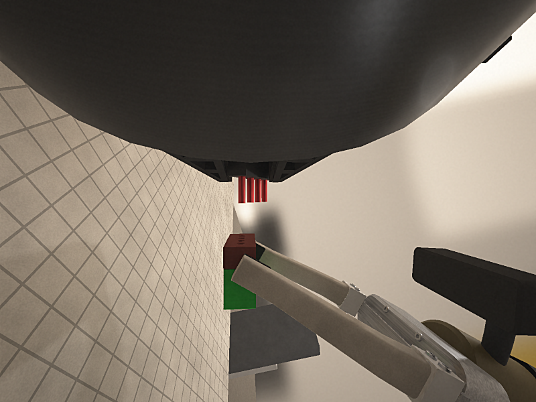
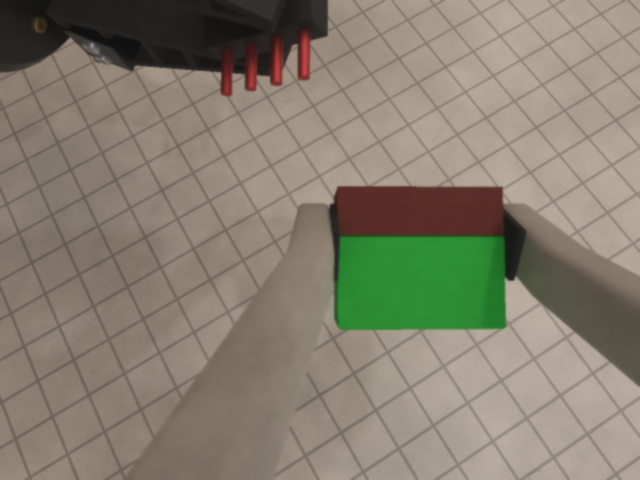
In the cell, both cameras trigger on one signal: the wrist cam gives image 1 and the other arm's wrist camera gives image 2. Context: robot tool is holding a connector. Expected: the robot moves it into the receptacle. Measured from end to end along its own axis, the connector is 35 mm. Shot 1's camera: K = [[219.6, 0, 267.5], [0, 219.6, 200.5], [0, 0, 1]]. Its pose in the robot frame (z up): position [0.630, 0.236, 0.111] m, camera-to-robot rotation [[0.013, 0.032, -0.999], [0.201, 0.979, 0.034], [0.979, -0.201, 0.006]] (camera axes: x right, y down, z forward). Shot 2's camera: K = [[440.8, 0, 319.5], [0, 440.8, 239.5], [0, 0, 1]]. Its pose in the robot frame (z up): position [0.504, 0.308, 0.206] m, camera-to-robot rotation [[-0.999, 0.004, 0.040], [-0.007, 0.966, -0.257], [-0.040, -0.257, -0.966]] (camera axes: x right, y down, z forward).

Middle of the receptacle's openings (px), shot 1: (241, 239)
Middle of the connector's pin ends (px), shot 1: (254, 202)
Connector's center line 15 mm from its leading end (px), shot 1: (254, 171)
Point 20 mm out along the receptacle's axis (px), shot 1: (241, 209)
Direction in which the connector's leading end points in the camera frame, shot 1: [0.00, 1.00, 0.03]
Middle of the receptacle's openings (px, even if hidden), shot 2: (412, 192)
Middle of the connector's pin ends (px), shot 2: (263, 86)
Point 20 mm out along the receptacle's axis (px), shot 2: (411, 121)
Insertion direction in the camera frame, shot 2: [0.00, 1.00, -0.06]
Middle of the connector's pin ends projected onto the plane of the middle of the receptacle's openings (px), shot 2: (262, 186)
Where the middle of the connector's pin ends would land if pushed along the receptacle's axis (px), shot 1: (254, 256)

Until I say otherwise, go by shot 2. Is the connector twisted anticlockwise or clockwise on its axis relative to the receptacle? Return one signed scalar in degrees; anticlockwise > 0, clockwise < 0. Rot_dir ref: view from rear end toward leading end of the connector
-28

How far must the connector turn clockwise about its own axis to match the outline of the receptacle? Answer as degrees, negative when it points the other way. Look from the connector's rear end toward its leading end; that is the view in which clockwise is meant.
-28

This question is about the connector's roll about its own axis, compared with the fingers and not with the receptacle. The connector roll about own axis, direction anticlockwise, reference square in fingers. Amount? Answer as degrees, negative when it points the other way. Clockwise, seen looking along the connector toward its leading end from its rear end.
-28

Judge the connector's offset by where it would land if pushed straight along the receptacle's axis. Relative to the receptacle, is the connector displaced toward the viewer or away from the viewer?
Toward the viewer

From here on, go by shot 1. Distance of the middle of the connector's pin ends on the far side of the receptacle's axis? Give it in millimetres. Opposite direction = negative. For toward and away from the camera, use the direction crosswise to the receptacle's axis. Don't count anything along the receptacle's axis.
-40.8

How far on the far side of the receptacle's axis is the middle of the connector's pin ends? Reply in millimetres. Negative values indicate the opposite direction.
-40.8
